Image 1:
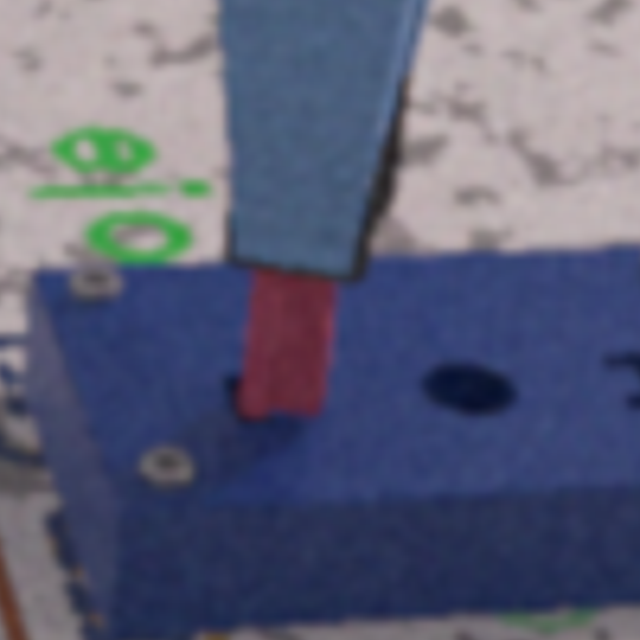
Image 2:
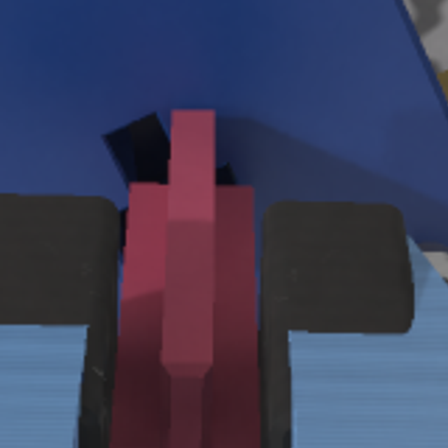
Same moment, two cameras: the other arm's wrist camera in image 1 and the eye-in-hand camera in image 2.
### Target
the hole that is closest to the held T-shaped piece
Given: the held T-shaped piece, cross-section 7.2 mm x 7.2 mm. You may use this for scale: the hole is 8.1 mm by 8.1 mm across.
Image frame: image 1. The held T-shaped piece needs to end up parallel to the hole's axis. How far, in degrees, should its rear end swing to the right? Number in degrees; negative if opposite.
2
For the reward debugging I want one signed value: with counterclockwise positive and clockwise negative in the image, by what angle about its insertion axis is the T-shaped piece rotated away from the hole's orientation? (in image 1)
-25°
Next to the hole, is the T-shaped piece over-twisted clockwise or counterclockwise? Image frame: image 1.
clockwise
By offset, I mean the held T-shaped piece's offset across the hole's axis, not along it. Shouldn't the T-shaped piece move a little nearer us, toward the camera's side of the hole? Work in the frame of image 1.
No
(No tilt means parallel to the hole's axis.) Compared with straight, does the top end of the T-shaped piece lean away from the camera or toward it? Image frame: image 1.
away
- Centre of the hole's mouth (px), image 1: (271, 397)
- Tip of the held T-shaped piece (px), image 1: (283, 406)
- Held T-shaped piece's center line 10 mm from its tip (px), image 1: (293, 311)
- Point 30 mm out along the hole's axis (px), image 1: (309, 117)
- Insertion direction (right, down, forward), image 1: [-0.07, 0.80, 0.60]
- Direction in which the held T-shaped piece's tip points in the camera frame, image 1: [-0.05, 0.84, 0.53]
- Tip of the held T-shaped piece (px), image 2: (191, 162)
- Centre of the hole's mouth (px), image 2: (159, 182)
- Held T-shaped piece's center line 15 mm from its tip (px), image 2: (189, 286)
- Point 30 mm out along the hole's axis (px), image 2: (193, 443)
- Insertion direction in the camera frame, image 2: [-0.05, -0.37, 0.93]
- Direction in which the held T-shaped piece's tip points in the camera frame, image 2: [0.03, -0.40, 0.92]
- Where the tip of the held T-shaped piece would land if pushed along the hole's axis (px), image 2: (191, 159)
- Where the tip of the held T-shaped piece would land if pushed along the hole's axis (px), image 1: (283, 411)
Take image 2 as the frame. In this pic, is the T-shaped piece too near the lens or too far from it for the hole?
Too near
